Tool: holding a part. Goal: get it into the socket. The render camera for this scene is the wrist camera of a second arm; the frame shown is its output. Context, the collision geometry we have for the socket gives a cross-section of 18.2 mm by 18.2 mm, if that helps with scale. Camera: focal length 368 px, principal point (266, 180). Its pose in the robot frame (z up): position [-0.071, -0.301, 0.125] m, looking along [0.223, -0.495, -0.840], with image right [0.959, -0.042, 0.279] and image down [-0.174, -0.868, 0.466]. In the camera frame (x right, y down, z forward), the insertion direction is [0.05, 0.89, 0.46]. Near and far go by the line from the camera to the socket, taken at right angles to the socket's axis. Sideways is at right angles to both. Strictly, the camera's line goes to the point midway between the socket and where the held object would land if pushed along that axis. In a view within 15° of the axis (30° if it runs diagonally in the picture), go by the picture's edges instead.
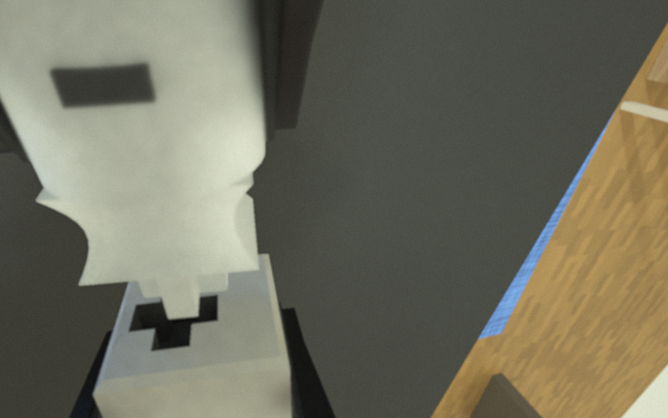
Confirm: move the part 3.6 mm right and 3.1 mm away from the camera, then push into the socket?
Not yet. That move goes the wrong way. Swing the part's rear end 8.1 degrees away from the camera, pivoting on its tip. Shift the part 3.6 mm left and 3.1 mm away from the camera. Then guide it straight in.
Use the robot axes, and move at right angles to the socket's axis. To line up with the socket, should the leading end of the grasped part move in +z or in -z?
-z
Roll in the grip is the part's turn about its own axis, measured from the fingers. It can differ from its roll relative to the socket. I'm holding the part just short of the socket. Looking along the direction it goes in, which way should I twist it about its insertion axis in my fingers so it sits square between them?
Counterclockwise
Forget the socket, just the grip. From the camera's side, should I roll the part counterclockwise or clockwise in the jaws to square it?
counterclockwise
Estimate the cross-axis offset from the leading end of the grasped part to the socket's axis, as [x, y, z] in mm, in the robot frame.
[-3.8, -0.1, -2.9]
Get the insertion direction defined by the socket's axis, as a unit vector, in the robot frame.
[0.00, -1.00, 0.04]
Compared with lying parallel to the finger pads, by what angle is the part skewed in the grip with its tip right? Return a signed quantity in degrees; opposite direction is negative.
0.0
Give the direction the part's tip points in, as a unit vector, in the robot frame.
[0.02, -0.99, -0.10]
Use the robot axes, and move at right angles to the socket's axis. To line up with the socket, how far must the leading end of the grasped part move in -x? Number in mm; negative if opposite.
3.8
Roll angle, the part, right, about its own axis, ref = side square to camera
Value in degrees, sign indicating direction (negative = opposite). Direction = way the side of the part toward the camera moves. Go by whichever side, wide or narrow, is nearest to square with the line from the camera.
-15.4
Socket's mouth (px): (175, 312)
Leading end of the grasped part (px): (187, 283)
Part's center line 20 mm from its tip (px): (168, 205)
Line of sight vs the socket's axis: 45.4 degrees
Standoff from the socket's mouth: 9.5 mm
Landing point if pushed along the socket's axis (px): (194, 318)
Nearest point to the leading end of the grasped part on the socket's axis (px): (167, 278)
